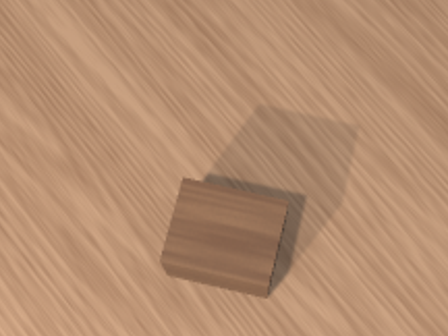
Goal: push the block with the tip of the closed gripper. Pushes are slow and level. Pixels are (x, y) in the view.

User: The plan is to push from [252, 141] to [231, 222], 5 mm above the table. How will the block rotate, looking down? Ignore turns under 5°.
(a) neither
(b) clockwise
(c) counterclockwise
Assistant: a
